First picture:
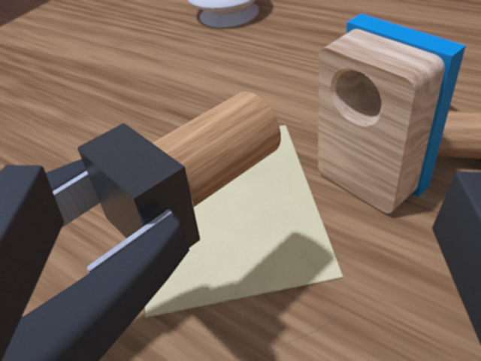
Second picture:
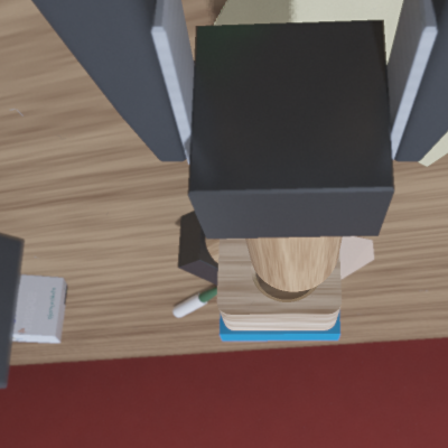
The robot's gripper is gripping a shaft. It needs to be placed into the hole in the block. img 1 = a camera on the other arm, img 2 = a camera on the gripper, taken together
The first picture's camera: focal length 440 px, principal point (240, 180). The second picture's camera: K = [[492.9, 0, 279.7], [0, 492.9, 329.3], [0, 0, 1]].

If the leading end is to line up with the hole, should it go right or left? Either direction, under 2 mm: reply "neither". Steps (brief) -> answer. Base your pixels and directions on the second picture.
Leading end at (294, 249), hole at (286, 268)
Gap along the axis ≈ 65.0 mm
Pushed straight in, it lands at (291, 315)
Its miss has a component of 5.9 px right
Scale that way ≈ 2.23 px/mm
Offset = 5.9 / 2.23 = 2.6 mm
Final answer: left
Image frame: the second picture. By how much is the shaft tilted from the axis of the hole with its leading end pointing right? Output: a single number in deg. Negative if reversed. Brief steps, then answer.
Leading end at (294, 249)
50 mm back along its center line: (291, 157)
If it were straight, that would be at (297, 146)
The difference has a component of 6.3 px left
At about 4.58 px/mm, that's 6.3 / 4.58 = 1.4 mm
Its back end leans asin(1.4 / 50) = 2° that way, so its leading end points right
Final answer: 2
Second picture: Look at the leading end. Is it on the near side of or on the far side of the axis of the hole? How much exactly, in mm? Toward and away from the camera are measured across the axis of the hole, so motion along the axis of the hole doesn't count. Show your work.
The second picture: leading end at (294, 249), hole at (286, 268)
The first picture: leading end at (256, 123), hole at (355, 98)
Let g be the gap along the axis, d the offset away from the second picture's camera, and s the offset to the right in the second picture
s ≈ 2.6 mm
In the second picture it looks 6.2 mm out along the axis: 0.41 g + 0.91 d - 0.01 s = 6.2
In the first picture it looks 37.8 mm out along the axis: 0.74 g + 0.52 d + 0.41 s = 37.8
Solving: g = 65.6 mm, d = -22.7 mm
Final answer: near side, 22.7 mm
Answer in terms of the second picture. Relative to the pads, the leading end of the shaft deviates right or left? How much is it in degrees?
right, 2 deg
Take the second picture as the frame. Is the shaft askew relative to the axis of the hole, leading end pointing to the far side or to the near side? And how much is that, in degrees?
far side, 3 deg
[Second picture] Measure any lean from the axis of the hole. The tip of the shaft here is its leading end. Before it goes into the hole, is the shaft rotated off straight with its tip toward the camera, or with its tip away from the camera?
It's rotated with its tip away from the camera.
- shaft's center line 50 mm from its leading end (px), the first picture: (159, 184)
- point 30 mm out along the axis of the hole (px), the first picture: (315, 126)
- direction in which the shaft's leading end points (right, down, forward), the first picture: [0.73, -0.51, 0.47]
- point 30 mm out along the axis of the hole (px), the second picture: (286, 237)
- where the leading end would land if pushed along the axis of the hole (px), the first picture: (354, 57)
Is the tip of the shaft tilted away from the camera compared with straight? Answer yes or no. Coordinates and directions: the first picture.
yes
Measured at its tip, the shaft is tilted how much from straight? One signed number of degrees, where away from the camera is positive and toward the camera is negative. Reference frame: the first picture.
+4°
